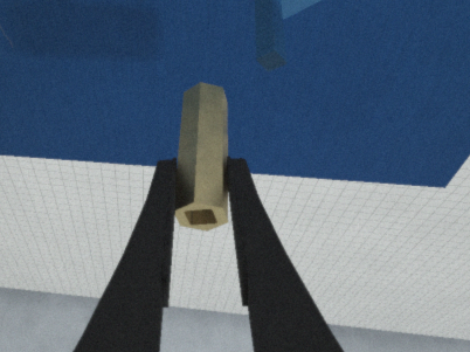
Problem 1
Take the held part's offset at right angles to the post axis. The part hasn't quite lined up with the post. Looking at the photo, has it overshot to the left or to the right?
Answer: It has overshot to the left.

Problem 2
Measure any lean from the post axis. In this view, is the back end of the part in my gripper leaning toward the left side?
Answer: No

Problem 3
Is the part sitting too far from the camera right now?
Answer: Yes

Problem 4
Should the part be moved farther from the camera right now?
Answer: No

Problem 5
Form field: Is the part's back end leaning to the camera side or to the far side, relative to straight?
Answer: The back end leans 2.6° to the camera side.

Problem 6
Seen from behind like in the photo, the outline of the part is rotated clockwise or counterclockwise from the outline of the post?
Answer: clockwise

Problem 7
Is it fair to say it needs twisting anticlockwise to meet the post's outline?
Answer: Yes
